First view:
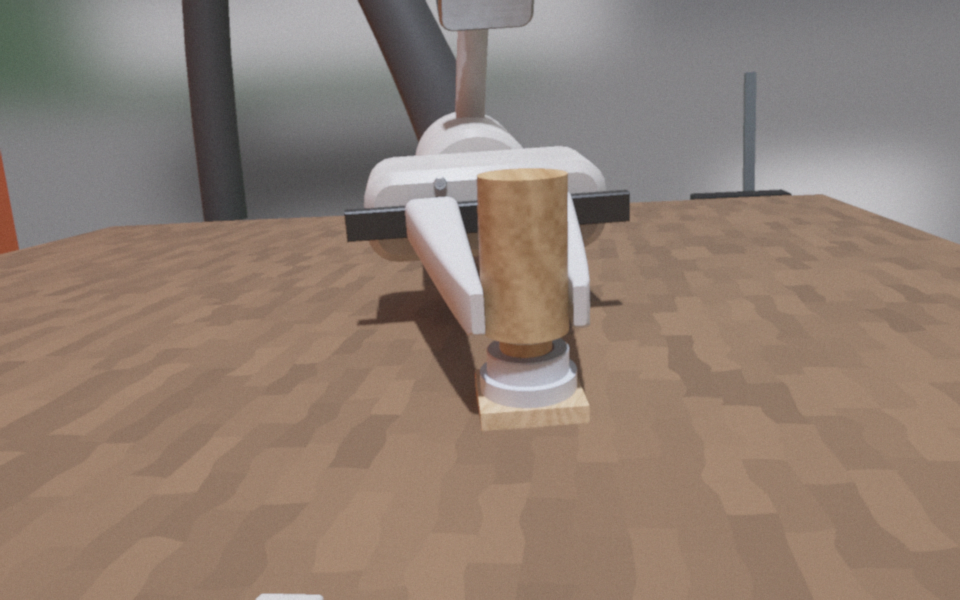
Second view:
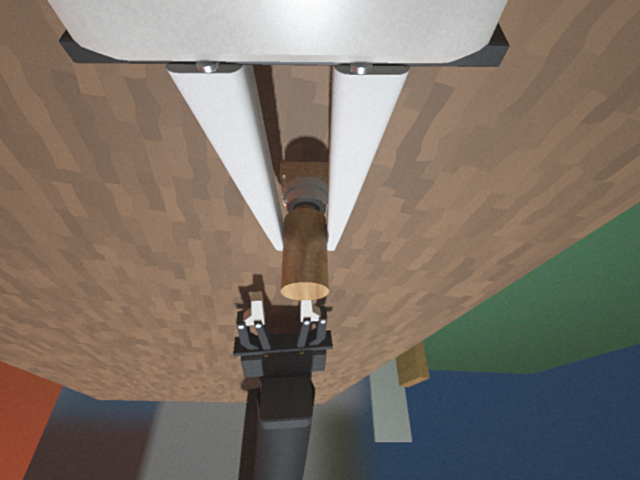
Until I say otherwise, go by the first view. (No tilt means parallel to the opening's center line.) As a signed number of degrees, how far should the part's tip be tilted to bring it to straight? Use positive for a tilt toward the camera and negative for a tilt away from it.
-3°
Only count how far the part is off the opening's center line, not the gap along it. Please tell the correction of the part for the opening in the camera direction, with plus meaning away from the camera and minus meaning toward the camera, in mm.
+2.5 mm
